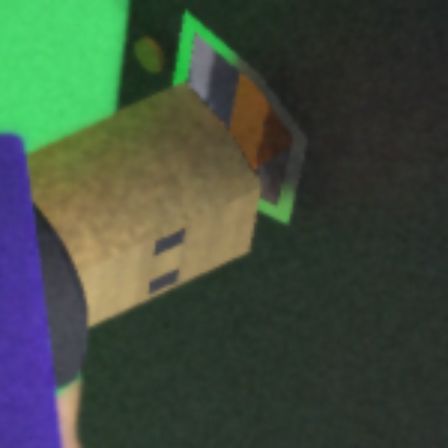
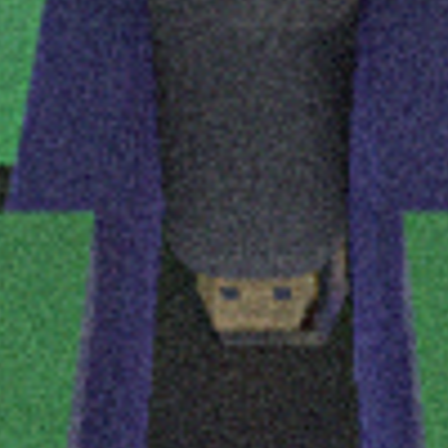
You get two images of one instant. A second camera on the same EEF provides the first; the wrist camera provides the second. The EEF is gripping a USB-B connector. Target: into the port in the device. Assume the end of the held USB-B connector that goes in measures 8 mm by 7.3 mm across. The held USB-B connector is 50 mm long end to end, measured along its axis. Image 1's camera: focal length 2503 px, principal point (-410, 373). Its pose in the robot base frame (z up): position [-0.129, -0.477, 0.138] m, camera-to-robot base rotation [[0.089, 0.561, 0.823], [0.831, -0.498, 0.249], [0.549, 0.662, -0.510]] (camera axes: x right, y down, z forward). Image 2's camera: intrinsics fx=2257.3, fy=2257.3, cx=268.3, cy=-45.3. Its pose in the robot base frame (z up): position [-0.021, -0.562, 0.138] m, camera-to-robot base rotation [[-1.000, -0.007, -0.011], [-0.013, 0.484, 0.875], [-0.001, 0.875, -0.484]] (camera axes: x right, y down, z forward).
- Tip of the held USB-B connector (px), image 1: (219, 172)
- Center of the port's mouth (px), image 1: (235, 127)
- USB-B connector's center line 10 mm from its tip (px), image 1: (58, 246)
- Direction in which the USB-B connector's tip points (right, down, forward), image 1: [0.89, -0.41, 0.17]
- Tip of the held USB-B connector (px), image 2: (256, 284)
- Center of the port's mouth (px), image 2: (274, 279)
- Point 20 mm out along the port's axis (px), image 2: (278, 168)
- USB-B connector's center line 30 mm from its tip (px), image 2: (254, 47)
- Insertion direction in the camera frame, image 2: [-0.01, 0.48, 0.88]
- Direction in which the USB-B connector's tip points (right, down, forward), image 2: [0.00, 0.60, 0.80]
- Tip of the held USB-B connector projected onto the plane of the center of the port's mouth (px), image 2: (256, 294)
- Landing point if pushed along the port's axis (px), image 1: (246, 155)
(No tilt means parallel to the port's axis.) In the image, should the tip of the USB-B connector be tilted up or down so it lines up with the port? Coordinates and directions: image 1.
up
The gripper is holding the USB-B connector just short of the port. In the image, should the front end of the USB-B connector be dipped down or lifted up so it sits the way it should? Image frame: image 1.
up
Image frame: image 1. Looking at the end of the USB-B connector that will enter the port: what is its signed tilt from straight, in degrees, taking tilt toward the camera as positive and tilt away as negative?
4°
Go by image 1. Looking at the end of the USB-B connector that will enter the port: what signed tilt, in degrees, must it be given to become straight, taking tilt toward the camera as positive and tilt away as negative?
-4°
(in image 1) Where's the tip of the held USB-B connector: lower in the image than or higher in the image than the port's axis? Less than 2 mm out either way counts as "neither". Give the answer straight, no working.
neither
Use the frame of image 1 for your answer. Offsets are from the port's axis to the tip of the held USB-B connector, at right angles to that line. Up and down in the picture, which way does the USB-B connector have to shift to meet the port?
Up
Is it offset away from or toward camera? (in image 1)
Away
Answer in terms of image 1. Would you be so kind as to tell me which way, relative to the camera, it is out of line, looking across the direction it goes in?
Away from the camera
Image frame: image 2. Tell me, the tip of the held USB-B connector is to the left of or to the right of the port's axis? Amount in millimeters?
Left, 1 mm
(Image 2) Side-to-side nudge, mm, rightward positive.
1 mm
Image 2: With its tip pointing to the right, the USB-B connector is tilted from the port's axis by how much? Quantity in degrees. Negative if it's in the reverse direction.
+1
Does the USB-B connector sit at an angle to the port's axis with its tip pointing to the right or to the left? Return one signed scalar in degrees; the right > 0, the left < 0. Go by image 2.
+1
